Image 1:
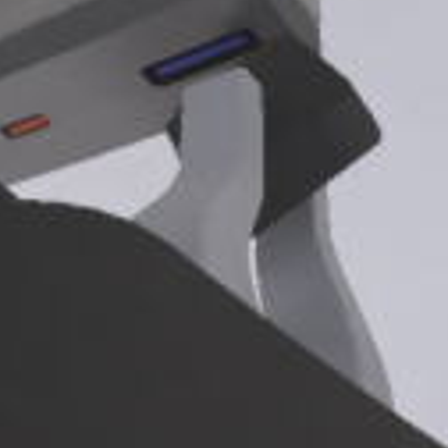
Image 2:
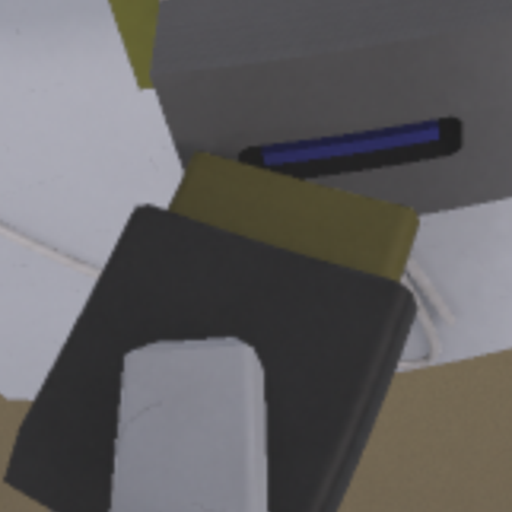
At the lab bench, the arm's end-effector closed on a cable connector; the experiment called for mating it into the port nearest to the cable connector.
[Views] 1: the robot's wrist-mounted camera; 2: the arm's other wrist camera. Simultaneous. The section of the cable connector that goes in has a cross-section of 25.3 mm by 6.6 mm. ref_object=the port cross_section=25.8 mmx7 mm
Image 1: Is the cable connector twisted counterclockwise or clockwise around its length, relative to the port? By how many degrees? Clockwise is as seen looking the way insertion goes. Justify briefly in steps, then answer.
Across its tip, its midline runs from (180, 124) to (284, 46)
Matched to the port, that would run from (179, 123) to (285, 47)
So it's rolled about 1° counterclockwise
So: counterclockwise, 1°
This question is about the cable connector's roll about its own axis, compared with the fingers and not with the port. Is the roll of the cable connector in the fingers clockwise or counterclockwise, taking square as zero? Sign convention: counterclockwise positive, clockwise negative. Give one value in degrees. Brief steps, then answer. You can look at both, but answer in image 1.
Across its tip, its midline runs from (180, 124) to (284, 46)
Square in the fingers, that would run from (182, 127) to (282, 43)
So it's rolled about 4° clockwise
So: -4
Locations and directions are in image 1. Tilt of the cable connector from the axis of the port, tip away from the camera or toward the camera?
away
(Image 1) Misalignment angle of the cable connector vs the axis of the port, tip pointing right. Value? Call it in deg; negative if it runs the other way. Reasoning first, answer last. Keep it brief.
Tip at (232, 85)
30 mm back along its center line: (276, 142)
If it were straight, that would be at (233, 214)
The difference has a component of 40.0 px right
At about 6.0 px/mm, that's 40.0 / 6.0 = 6.7 mm
Its rear end leans asin(6.7 / 30) = 13° that way, so its tip points left
So: -13
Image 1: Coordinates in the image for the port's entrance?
(200, 59)
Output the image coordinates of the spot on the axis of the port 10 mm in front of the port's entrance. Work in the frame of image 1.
(199, 96)
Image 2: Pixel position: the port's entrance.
(352, 153)
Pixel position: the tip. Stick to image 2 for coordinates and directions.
(304, 188)
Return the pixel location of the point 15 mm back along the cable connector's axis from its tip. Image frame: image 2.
(250, 316)
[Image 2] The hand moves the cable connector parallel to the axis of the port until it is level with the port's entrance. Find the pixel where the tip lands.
(301, 141)
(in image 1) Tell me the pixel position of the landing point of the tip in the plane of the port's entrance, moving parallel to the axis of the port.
(232, 59)
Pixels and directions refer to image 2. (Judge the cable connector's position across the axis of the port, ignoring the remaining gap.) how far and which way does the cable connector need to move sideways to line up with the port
5.6 mm right
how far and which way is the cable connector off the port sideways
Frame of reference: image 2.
5.6 mm left
